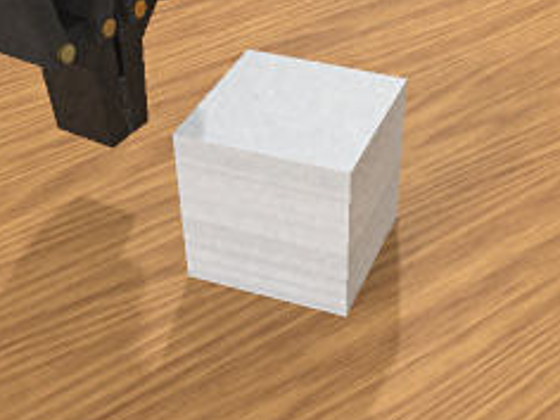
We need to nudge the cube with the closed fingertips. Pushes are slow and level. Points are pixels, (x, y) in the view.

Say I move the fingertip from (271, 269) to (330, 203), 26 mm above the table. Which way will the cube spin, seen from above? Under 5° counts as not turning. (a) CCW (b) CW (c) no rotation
a
